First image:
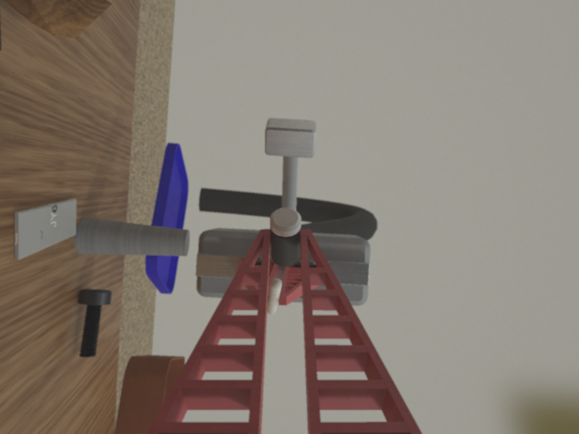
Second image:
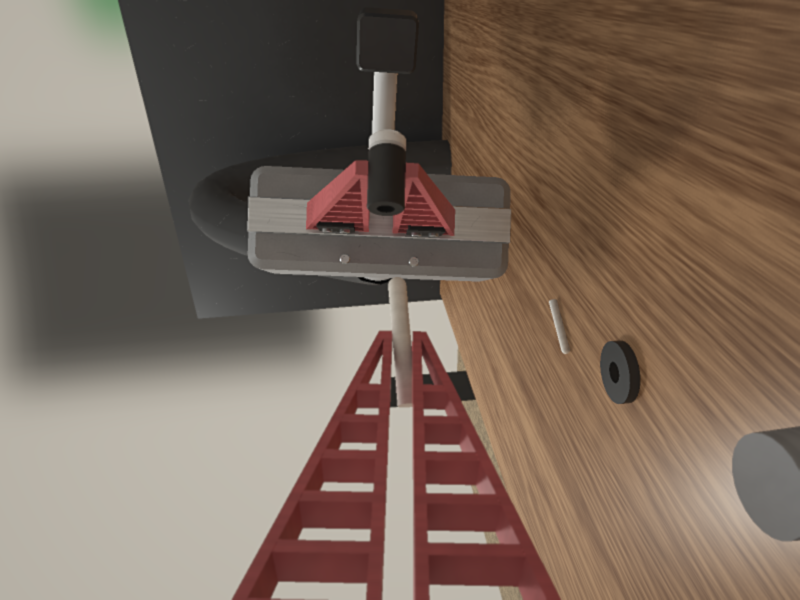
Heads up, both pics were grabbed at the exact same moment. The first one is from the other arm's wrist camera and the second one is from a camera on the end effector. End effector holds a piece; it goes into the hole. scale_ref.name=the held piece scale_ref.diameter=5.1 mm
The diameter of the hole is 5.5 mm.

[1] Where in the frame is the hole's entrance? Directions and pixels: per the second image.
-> (385, 209)
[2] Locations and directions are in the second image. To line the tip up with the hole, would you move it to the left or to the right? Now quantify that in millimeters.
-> 4 mm left
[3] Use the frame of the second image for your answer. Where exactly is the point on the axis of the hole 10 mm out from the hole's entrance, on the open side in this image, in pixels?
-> (384, 240)
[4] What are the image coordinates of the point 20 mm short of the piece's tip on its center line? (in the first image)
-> (273, 297)
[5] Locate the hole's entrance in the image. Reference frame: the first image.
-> (285, 255)
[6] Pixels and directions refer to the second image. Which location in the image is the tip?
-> (396, 277)
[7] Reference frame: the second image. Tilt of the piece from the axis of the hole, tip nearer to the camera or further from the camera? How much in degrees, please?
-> 8.0° further
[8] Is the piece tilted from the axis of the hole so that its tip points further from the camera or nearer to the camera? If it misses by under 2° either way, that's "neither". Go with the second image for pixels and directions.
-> Further
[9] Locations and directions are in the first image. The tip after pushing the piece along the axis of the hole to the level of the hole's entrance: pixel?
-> (276, 253)
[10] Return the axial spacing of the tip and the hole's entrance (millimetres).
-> 22
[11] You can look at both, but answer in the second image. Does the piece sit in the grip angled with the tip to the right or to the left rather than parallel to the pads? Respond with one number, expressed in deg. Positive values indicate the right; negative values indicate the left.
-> -5.6
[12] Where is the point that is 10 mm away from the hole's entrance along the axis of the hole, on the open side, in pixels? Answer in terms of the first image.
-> (285, 269)
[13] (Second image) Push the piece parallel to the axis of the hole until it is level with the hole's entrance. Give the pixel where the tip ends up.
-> (398, 208)
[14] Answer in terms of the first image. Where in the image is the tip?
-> (276, 281)
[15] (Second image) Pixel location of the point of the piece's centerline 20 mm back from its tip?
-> (402, 343)
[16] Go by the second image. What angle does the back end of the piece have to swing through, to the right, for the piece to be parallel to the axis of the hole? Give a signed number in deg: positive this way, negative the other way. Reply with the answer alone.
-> -5.4
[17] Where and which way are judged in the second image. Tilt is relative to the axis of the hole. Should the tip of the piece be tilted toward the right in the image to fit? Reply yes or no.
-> yes
